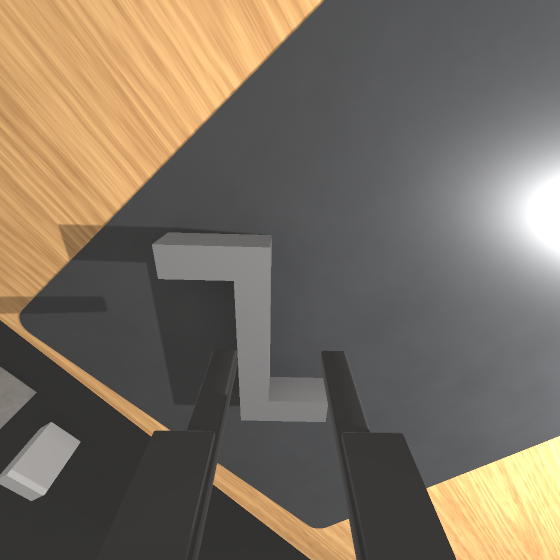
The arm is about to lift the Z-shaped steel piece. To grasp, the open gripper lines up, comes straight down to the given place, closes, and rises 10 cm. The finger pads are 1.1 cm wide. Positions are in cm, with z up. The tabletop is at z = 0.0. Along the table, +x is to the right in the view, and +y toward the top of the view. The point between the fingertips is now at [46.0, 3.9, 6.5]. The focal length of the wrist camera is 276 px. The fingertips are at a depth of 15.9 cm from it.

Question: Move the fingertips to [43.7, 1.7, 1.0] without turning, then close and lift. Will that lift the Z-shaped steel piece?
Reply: Yes.
